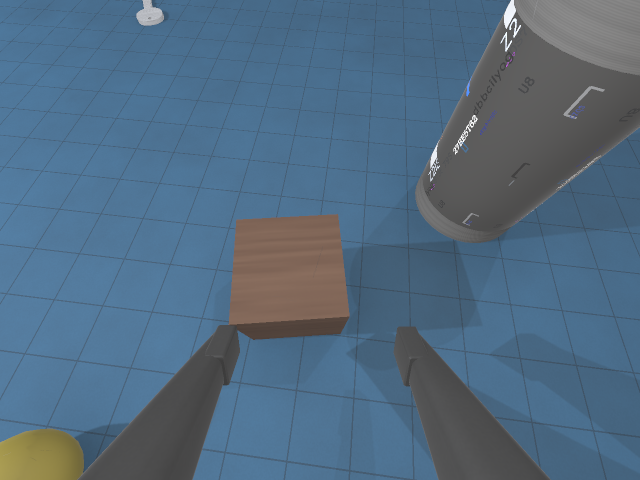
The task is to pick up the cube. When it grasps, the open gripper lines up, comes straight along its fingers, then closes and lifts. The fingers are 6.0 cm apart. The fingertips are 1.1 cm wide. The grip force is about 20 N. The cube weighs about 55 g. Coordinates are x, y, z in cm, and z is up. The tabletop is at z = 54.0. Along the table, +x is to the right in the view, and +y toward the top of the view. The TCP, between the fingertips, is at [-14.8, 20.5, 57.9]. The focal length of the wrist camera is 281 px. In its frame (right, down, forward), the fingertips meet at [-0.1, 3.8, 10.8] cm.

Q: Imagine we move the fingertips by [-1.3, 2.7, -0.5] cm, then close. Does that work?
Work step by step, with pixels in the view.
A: Open fingertips: [220, 276] and [356, 277]
Their height above the table: 3.4 cm
Way in: clear.
The fingers overlap it by 2.4 cm from their tips.
Width at the pads: 4.5 cm
Once gripped, the pads press on it head-on.
Weight: about 55 g
Center of mass: [292, 281]
The pads can hold that.
Answer: Yes.

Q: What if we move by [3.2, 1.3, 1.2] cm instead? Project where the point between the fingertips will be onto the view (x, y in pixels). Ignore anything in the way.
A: [403, 298]

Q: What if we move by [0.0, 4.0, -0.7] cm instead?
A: [317, 250]

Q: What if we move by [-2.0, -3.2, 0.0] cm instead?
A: [256, 438]
